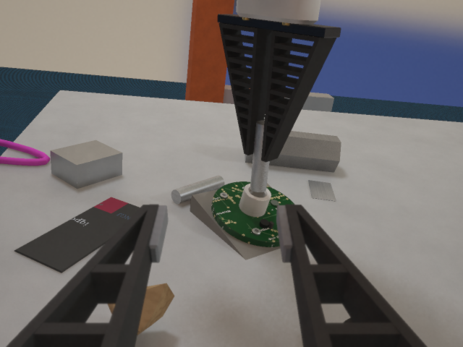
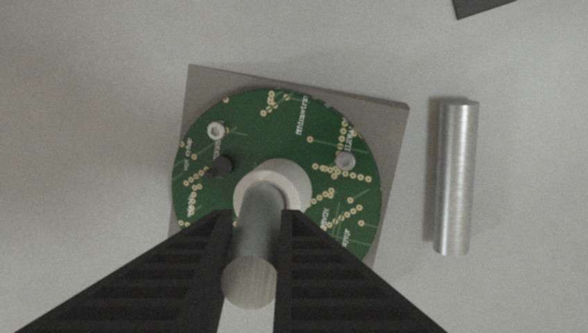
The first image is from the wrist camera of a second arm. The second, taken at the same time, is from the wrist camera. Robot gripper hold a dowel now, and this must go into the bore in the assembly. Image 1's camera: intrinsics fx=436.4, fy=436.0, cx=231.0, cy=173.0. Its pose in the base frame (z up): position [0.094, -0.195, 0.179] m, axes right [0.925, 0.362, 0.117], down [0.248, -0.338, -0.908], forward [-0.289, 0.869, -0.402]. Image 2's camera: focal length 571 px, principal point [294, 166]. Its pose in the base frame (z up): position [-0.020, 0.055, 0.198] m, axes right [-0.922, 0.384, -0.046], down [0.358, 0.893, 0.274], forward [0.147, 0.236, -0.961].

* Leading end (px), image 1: [258, 188]
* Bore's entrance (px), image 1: [257, 191]
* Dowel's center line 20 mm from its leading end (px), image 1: [260, 164]
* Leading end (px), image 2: [262, 204]
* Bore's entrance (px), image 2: [265, 204]
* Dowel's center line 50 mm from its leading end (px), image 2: [251, 276]
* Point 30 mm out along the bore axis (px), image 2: [232, 238]
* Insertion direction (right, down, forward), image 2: [0.25, -0.23, 0.94]
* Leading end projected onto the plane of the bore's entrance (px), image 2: [265, 201]
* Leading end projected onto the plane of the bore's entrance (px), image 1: [257, 191]

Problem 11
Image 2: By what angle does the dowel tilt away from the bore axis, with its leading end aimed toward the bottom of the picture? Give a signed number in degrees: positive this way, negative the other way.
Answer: -1

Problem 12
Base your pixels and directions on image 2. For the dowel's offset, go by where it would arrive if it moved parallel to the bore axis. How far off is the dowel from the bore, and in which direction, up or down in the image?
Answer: 1 mm up

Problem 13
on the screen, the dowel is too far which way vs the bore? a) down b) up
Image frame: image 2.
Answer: b

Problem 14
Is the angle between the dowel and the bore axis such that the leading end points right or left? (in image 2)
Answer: Left

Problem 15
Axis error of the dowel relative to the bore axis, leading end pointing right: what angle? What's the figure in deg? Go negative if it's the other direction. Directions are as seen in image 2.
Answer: -14

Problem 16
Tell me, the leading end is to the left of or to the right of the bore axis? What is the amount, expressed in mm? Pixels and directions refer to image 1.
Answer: 0 mm
